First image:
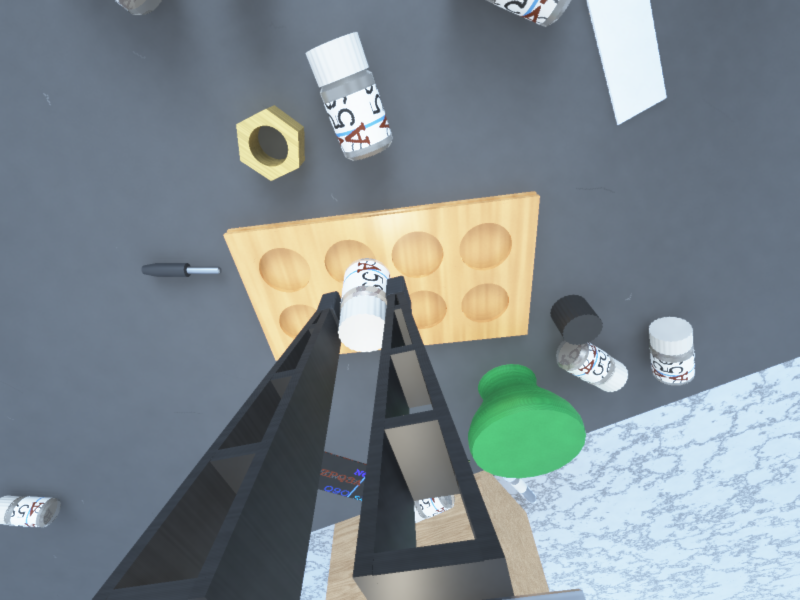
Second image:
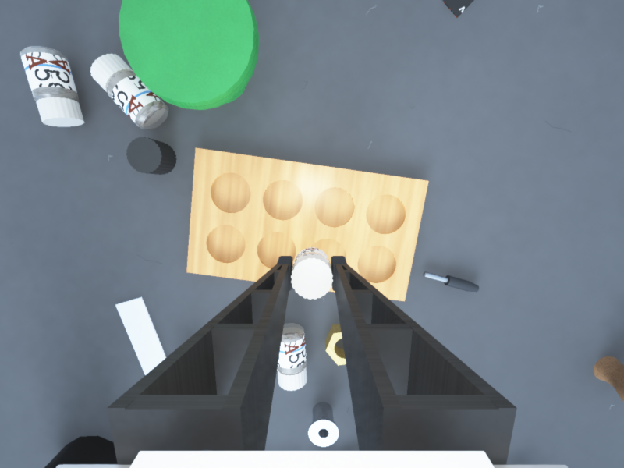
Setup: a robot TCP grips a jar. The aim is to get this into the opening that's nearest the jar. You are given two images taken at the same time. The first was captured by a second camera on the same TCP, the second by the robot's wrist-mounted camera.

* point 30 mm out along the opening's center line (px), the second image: [329, 269]

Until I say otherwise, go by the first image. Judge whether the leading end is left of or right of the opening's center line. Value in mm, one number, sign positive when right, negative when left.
9.7

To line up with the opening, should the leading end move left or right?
left
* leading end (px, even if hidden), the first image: [367, 275]
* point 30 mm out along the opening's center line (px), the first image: [344, 293]

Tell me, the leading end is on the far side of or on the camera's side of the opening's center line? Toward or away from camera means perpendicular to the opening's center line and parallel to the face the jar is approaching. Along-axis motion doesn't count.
camera's side

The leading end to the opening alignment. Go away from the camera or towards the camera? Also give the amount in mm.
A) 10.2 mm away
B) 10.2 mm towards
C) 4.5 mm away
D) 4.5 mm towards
C
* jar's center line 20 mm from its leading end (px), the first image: [366, 300]
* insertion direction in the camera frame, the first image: [-0.02, -0.56, 0.83]

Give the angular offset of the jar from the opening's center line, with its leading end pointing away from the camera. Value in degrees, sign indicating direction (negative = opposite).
-4

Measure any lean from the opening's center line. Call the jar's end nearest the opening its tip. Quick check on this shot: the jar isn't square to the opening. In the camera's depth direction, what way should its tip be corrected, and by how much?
Away from the camera, 4°
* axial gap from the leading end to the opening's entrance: 17.6 mm
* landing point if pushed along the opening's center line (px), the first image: [369, 259]
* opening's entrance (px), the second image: [326, 257]
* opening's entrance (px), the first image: [350, 263]
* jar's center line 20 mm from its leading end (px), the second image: [311, 270]
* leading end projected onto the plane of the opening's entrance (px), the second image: [312, 257]
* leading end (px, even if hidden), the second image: [311, 263]
